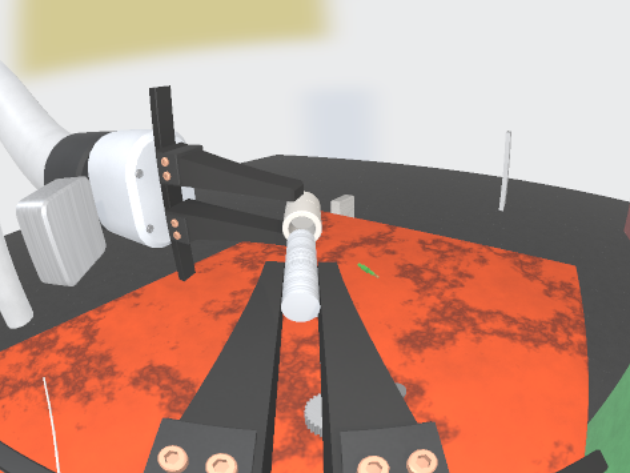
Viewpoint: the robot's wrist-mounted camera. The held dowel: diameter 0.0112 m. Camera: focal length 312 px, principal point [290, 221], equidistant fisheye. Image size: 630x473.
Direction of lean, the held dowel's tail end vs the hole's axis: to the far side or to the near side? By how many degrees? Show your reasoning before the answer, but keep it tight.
Tip at [301, 241]
30 mm back along its center line: [300, 286]
If it were straight, that would be at [298, 288]
The difference has a component of 2.3 px to the near side
At about 2.49 px/mm, that's 2.3 / 2.49 = 0.9 mm
Its tail end leans asin(0.9 / 30) = 2° that way, so its tip points to the far side
=> 2 degrees to the near side
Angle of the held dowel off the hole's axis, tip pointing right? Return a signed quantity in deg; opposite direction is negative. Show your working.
Tip at [301, 241]
30 mm back along its center line: [300, 286]
If it were straight, that would be at [298, 288]
The difference has a component of 1.9 px right
At about 3.17 px/mm, that's 1.9 / 3.17 = 0.6 mm
Its tail end leans asin(0.6 / 30) = 1° that way, so its tip points left
=> -1
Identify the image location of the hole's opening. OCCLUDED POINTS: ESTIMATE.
[302, 229]
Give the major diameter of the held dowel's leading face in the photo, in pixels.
28
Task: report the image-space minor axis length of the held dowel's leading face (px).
25
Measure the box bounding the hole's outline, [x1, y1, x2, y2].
[288, 217, 315, 241]
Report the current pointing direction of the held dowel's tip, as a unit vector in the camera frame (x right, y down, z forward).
[0.04, -0.41, 0.91]
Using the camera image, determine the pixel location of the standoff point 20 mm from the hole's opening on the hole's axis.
[300, 254]
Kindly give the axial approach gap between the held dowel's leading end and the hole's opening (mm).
9.7
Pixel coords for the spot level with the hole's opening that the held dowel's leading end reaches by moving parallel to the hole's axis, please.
[301, 230]
